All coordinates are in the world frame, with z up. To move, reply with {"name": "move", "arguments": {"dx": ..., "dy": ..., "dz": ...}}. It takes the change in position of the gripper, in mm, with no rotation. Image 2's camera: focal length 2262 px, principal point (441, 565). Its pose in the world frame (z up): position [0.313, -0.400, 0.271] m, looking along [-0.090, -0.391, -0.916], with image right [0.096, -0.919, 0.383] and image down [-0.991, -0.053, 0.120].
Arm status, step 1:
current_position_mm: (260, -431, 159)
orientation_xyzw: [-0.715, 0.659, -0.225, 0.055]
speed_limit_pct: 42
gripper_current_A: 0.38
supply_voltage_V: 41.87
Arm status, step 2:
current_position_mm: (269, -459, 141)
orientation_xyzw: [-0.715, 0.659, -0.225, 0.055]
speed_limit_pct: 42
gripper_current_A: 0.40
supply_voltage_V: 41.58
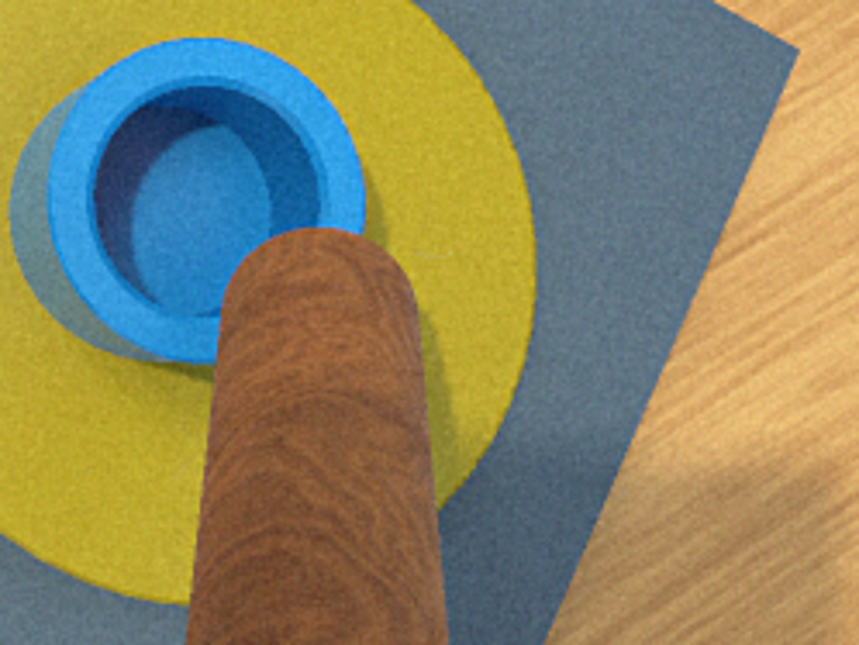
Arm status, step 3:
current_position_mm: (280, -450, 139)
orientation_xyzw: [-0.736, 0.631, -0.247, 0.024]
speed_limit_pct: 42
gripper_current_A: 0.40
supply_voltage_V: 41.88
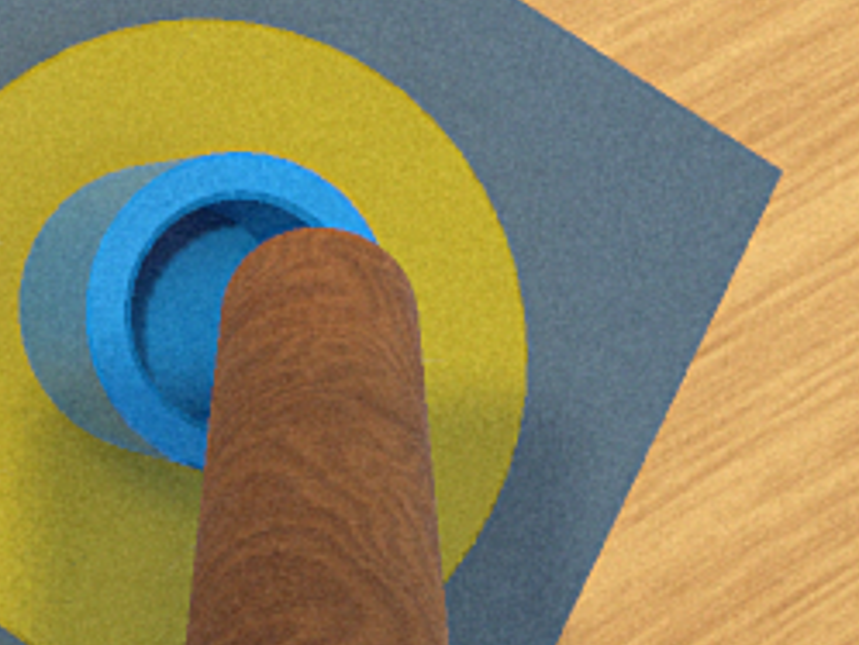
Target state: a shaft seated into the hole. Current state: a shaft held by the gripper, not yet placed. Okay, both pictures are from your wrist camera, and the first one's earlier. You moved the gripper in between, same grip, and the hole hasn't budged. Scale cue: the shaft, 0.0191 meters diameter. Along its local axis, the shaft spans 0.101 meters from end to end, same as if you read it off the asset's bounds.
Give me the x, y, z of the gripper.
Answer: (280, -450, 139)
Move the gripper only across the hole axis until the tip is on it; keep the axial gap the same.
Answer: {"name": "move", "arguments": {"dx": 0, "dy": 6, "dz": 0}}
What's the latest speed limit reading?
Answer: 42%
